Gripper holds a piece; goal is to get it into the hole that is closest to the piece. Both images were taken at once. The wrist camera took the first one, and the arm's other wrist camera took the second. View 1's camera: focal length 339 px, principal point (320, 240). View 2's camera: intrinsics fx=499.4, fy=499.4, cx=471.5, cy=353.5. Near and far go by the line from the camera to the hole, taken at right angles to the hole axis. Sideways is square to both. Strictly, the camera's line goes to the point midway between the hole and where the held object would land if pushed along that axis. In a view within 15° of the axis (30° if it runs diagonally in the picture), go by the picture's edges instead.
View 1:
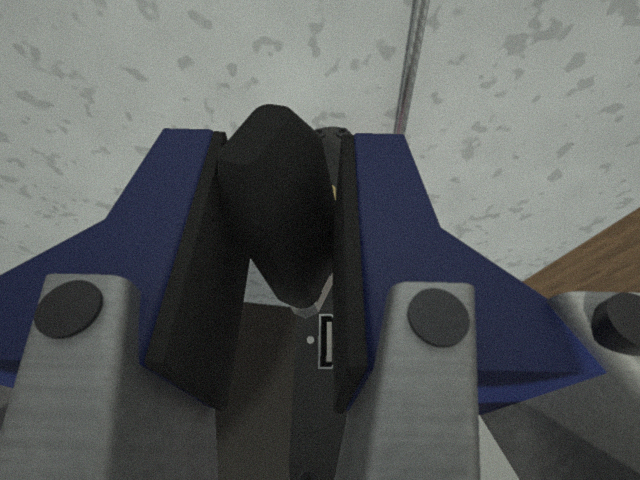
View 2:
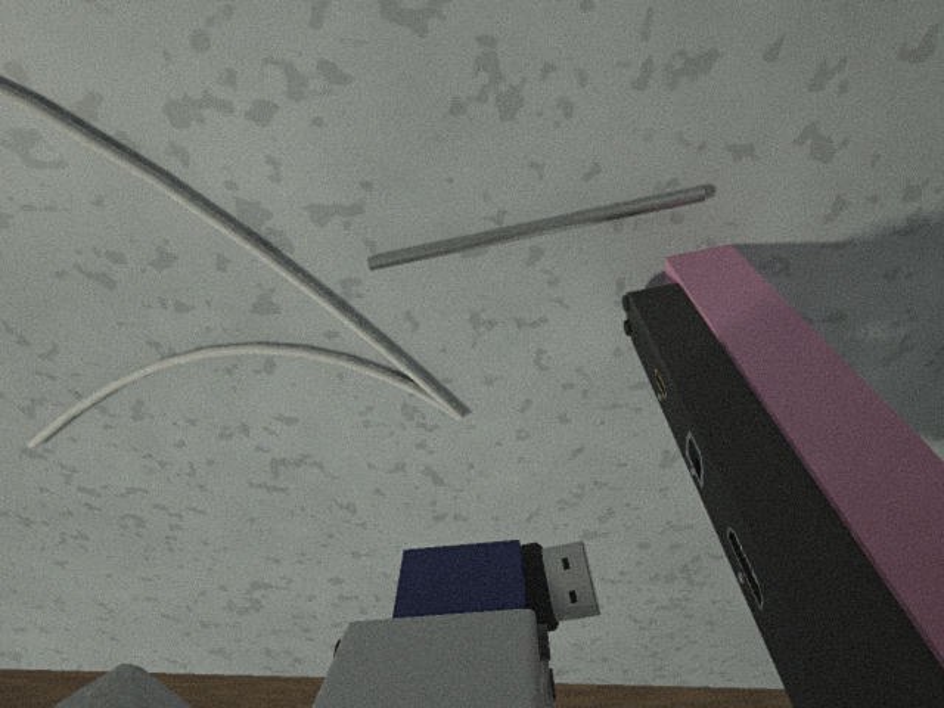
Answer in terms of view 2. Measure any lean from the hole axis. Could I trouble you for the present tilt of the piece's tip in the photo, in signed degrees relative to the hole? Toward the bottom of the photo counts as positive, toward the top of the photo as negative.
-3°
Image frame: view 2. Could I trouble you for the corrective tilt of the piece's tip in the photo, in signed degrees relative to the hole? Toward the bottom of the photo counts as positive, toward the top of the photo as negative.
+3°
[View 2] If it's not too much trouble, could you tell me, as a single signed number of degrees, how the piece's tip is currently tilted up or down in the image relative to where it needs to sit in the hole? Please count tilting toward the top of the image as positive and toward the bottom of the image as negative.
+3°
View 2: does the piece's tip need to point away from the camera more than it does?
yes
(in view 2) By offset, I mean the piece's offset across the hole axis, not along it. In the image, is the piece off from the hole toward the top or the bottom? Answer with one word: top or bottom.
top
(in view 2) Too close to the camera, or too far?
Too far.
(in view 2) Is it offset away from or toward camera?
Away
